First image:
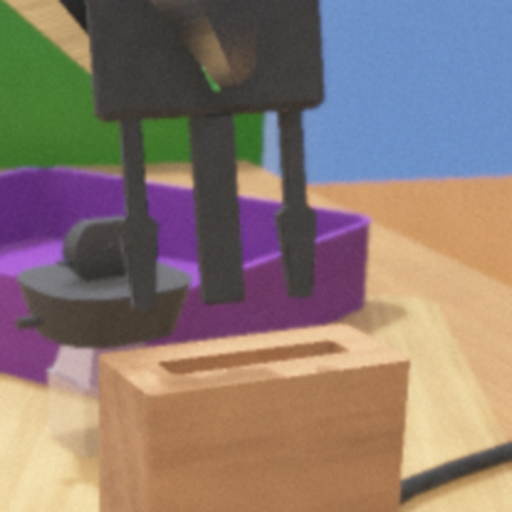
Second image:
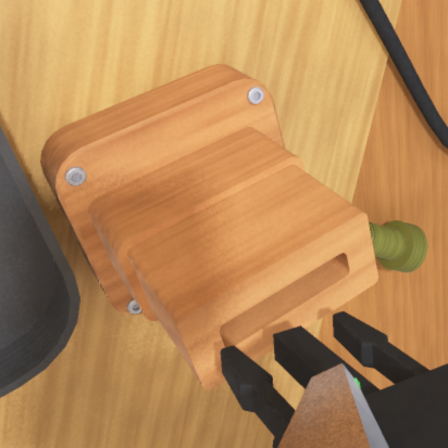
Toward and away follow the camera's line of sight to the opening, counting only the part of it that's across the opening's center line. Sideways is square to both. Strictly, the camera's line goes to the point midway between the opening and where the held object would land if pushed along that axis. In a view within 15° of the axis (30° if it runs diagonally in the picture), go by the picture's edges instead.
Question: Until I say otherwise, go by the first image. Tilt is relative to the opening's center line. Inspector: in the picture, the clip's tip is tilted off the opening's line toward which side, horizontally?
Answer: Right
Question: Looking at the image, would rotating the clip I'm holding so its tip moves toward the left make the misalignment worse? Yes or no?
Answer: No
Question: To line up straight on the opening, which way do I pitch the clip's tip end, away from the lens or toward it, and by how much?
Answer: Away from the lens, 11°
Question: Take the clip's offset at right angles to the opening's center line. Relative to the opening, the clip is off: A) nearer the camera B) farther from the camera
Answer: A
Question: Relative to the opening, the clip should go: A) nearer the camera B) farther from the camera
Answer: B
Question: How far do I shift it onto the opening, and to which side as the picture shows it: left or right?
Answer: 5.3 mm to the right
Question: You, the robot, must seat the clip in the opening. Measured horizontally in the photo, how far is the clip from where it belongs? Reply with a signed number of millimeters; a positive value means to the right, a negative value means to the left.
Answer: -5.3 mm
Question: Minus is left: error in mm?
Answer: -5.3 mm
